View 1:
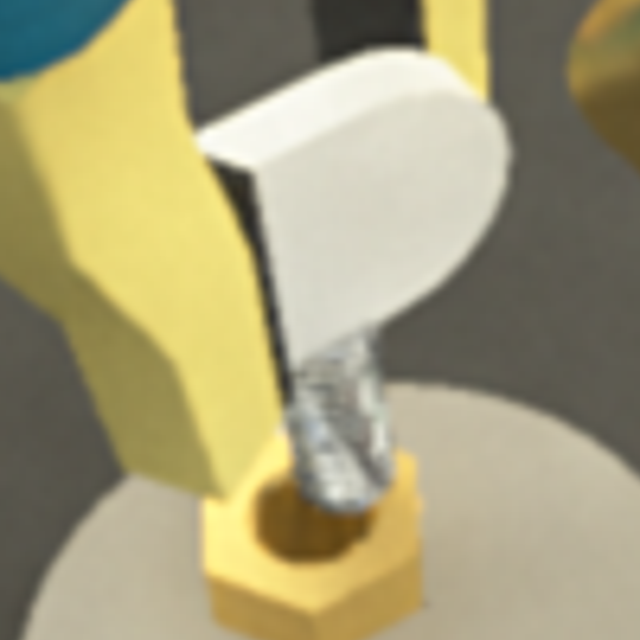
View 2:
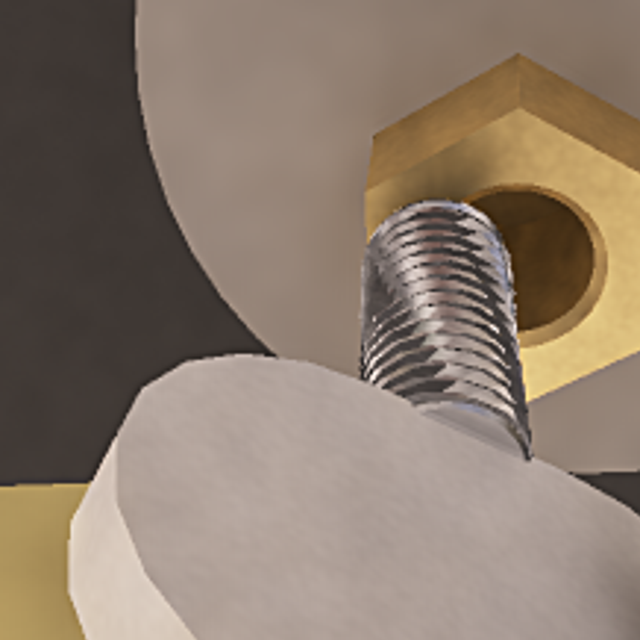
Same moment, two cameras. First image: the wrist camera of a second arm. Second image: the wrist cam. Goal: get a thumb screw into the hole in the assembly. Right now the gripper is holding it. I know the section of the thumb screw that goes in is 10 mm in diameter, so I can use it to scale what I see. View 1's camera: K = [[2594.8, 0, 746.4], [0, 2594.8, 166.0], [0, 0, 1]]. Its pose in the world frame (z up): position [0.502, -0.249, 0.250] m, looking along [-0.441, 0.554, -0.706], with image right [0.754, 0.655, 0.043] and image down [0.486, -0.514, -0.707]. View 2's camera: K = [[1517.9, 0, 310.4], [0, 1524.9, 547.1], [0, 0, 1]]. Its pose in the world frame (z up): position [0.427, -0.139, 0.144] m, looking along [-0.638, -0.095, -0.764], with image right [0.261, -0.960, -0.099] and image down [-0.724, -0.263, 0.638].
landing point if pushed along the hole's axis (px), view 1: (345, 475)
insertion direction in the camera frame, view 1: [-0.04, 0.71, 0.71]
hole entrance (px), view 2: (513, 269)
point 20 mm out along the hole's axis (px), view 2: (514, 444)
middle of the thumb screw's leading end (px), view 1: (345, 472)
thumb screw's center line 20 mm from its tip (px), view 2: (442, 439)
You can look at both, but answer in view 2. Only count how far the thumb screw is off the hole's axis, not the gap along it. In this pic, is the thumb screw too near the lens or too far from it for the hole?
Too near
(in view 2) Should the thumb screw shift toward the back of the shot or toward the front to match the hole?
Toward the back
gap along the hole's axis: 0.4 mm
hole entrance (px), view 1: (311, 512)
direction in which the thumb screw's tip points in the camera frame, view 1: [-0.02, 0.67, 0.74]
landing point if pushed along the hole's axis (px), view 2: (435, 259)
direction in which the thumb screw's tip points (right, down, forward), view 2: [0.04, -0.64, 0.76]
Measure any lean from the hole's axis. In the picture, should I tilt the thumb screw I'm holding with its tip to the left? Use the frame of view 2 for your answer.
No
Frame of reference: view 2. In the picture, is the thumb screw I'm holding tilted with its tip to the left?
Yes
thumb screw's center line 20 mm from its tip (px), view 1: (323, 342)
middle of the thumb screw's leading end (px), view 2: (435, 262)
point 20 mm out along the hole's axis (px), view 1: (294, 374)
